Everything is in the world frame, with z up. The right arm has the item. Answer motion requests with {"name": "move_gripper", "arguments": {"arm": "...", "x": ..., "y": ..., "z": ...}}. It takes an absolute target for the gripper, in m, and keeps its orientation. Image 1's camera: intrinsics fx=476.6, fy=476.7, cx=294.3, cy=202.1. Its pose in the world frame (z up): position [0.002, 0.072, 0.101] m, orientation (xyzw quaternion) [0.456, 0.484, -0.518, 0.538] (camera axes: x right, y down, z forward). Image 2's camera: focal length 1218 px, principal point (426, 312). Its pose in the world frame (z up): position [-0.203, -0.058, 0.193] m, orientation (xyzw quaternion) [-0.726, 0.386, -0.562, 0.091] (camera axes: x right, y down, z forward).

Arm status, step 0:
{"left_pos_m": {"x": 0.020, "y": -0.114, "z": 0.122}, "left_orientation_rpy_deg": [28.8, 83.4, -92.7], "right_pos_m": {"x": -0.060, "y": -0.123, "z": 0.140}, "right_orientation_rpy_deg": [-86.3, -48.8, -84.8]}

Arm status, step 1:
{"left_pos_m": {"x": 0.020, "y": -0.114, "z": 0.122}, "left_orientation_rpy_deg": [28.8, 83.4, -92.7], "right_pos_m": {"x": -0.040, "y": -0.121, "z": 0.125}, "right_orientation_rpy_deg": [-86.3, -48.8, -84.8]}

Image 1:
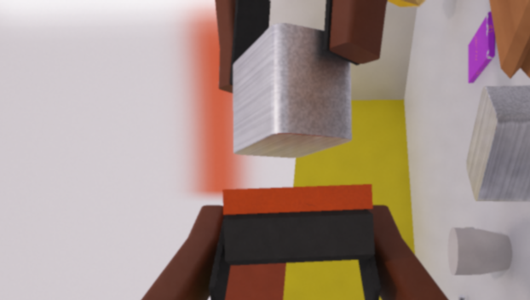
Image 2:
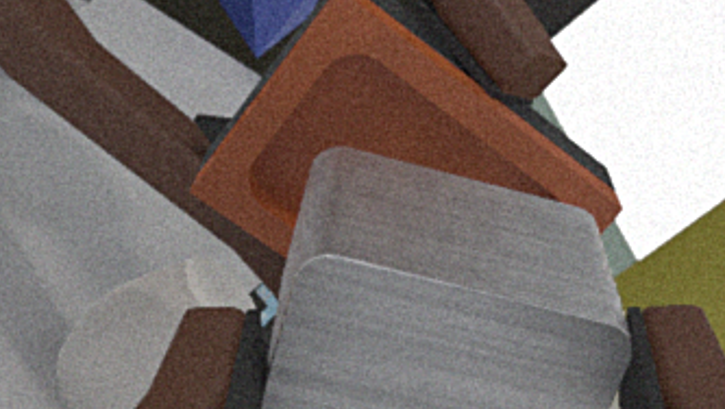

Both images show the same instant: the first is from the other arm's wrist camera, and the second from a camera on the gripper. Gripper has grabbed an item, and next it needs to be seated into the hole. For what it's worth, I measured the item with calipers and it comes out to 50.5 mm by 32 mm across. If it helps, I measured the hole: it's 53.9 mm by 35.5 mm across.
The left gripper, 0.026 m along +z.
{"name": "move_gripper", "arguments": {"arm": "left", "x": 0.020, "y": -0.114, "z": 0.148}}
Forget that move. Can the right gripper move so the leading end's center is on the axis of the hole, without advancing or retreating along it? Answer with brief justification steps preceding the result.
Now at {"x": -0.040, "y": -0.121, "z": 0.125}
Move by {"x": 0.000, "y": 0.006, "z": -0.002}
x: -0.040 + 0.000 = -0.040
y: -0.121 + 0.006 = -0.115
z: 0.125 - 0.002 = 0.123
Final answer: {"name": "move_gripper", "arguments": {"arm": "right", "x": -0.040, "y": -0.115, "z": 0.123}}
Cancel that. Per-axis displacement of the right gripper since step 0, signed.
{"x": 0.020, "y": 0.002, "z": -0.015}
